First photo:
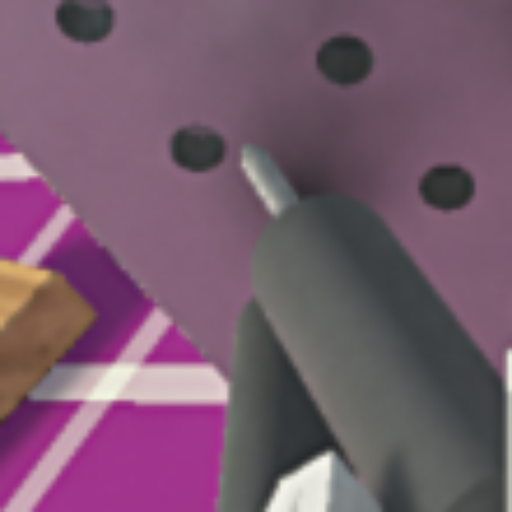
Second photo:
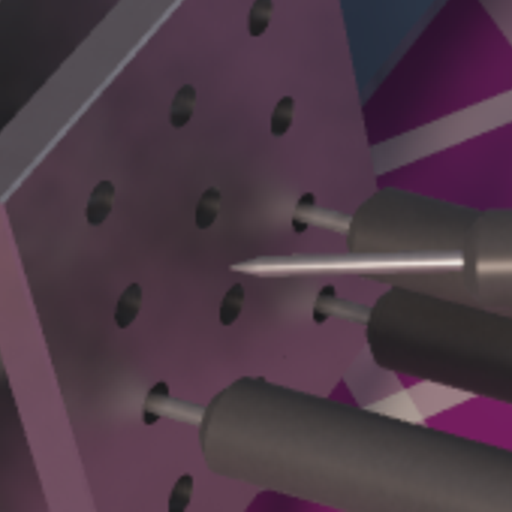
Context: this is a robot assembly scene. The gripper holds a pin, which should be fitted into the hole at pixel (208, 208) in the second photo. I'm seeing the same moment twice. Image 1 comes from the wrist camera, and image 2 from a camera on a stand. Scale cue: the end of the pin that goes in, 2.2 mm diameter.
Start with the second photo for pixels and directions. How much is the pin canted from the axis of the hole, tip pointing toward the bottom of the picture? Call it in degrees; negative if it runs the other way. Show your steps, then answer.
Tip at (231, 267)
20 mm back along its center line: (420, 262)
If it were straight, that would be at (398, 313)
The difference has a component of 55.0 px toward the top of the picture
At about 9.7 px/mm, that's 55.0 / 9.7 = 5.7 mm
Its back end leans asin(5.7 / 20) = 17° that way, so its tip points toward the bottom of the picture
=> 17

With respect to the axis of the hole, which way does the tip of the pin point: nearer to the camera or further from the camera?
nearer

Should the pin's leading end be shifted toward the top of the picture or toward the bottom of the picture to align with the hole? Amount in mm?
5.4 mm up

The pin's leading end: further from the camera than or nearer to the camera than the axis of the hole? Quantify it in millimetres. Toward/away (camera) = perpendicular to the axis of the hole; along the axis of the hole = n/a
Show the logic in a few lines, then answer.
The second photo: tip at (231, 267), hole at (208, 208)
The first photo: tip at (246, 146), hole at (345, 60)
Let g be the gap along the axis, d the offset away from the second photo's camera, and s the offset downward in the second photo
s ≈ 5.4 mm
In the second photo it looks 4.2 mm out along the axis: 0.88 g + 0.48 d = 4.2
In the first photo it looks -7.7 mm across the axis (right is positive): 0.97 d - 0.25 s = -7.7
Solving: g = 8.3 mm, d = -6.5 mm
=> 6.5 mm nearer
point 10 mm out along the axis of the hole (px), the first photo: (342, 122)
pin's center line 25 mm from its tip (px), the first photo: (316, 253)
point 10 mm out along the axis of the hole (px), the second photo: (288, 229)
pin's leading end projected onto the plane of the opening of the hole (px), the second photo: (162, 248)
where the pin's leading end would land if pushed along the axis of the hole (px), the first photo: (251, 93)

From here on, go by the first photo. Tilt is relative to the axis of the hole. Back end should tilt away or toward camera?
away

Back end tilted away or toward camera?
toward
